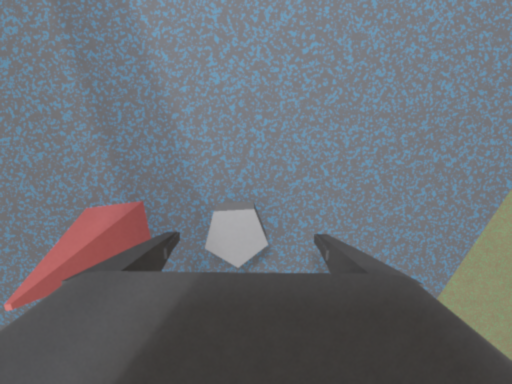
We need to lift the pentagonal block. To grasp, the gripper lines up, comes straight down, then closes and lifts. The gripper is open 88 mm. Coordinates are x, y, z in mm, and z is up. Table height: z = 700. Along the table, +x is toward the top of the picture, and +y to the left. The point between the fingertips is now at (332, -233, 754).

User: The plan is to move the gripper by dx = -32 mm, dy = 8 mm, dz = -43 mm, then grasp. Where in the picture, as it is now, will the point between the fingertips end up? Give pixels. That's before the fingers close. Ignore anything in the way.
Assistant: (238, 254)

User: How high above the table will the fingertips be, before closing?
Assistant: 11 mm

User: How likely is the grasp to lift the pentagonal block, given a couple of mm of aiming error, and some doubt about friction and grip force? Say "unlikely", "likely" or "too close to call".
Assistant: unlikely

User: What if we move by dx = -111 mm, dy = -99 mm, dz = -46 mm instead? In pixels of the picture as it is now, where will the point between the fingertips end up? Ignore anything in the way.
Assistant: (354, 331)

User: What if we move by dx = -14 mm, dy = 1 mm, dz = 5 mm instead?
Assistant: (245, 261)
